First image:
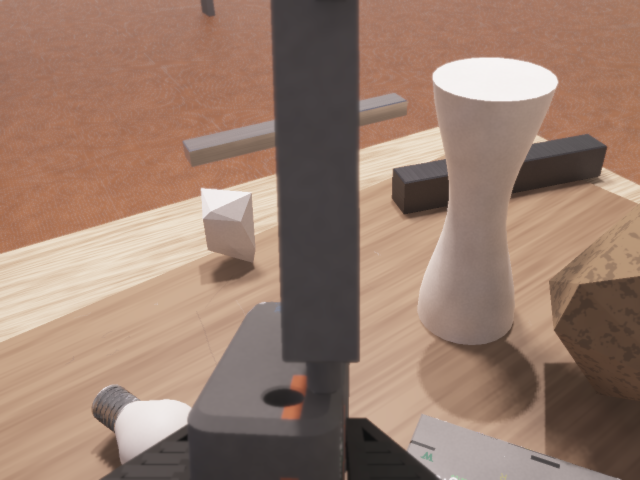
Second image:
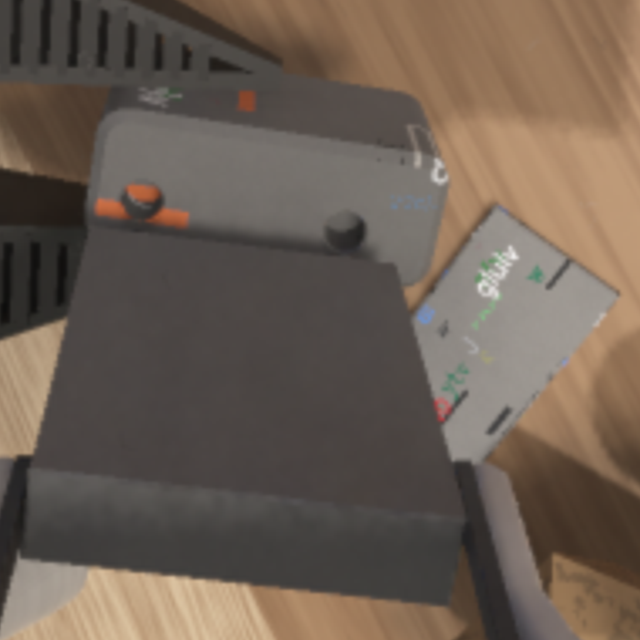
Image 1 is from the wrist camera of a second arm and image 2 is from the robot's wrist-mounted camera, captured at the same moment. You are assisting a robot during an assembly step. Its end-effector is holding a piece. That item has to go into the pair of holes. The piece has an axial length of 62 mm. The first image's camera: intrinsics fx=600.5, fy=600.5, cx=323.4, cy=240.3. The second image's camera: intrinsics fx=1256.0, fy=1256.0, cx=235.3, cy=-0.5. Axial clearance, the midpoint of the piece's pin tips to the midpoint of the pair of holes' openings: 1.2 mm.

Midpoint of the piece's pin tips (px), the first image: [328, 348]
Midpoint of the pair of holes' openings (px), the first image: [296, 354]
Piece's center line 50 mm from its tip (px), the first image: [324, 39]
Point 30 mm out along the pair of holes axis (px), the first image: [295, 178]
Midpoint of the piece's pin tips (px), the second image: [238, 255]
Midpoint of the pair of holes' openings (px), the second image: [244, 217]
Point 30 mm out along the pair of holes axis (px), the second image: [243, 325]
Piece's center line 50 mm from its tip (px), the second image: [241, 466]
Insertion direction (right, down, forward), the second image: [0.01, -0.27, 0.96]
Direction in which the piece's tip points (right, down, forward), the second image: [-0.01, -0.25, 0.97]
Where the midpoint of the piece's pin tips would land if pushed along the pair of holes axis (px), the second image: [238, 252]
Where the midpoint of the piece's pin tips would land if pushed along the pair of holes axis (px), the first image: [328, 355]

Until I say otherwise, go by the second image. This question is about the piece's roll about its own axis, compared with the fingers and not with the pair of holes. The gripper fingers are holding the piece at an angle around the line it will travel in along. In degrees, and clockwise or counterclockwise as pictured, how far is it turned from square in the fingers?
7 degrees, clockwise

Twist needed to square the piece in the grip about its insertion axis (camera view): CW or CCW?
CCW

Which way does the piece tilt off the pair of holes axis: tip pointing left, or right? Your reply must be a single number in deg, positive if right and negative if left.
-1

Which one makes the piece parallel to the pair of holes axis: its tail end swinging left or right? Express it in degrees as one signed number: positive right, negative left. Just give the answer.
-1

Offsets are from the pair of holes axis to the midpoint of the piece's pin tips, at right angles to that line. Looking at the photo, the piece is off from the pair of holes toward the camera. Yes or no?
No

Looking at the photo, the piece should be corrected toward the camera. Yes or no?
Yes

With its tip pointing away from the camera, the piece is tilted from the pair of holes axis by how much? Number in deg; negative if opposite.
1

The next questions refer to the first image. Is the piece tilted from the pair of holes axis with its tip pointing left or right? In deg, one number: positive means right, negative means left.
1
